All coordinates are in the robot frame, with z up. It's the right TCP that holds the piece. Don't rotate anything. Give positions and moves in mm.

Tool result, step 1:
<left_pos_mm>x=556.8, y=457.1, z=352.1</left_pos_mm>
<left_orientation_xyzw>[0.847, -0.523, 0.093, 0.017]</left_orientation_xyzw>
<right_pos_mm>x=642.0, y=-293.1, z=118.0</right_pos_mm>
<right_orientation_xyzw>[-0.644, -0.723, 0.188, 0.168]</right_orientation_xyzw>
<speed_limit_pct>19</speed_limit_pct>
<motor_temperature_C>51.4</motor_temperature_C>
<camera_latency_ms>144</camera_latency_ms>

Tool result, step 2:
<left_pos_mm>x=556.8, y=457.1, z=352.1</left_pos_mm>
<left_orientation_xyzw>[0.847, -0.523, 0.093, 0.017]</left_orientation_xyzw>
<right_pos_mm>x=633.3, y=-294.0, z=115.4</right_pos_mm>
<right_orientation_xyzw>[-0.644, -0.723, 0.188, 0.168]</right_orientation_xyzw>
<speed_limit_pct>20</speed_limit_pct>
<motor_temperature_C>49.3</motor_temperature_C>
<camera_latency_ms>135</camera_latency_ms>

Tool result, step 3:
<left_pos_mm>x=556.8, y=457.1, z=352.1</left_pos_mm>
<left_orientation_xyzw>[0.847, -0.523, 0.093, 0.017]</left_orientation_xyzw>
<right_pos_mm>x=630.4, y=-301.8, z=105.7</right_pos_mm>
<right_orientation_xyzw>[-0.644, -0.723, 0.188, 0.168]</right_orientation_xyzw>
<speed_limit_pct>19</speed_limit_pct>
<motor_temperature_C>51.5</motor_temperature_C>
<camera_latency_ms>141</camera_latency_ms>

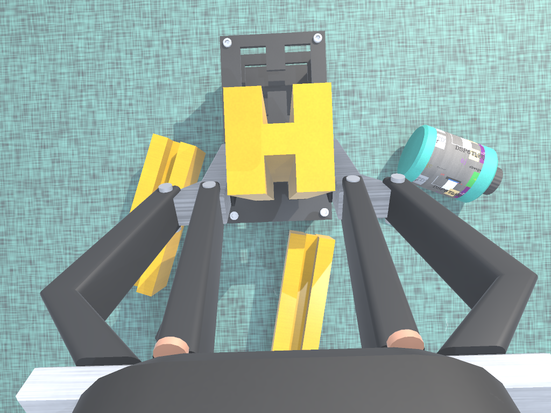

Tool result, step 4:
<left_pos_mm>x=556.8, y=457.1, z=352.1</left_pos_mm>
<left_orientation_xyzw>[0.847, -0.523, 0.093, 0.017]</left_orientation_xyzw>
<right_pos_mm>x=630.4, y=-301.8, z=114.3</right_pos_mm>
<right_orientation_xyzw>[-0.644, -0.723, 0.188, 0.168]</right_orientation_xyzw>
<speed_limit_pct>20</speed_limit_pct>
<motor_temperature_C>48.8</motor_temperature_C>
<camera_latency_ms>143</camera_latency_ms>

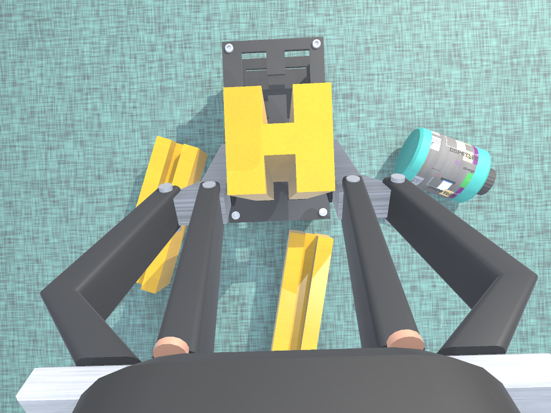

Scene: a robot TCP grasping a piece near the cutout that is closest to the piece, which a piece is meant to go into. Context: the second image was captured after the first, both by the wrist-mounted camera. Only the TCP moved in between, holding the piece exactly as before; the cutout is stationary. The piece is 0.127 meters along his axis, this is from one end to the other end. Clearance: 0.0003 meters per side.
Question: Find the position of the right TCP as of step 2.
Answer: x=633.3, y=-294.0, z=115.4
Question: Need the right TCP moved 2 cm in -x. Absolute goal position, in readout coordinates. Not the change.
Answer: x=610.4, y=-301.8, z=114.3
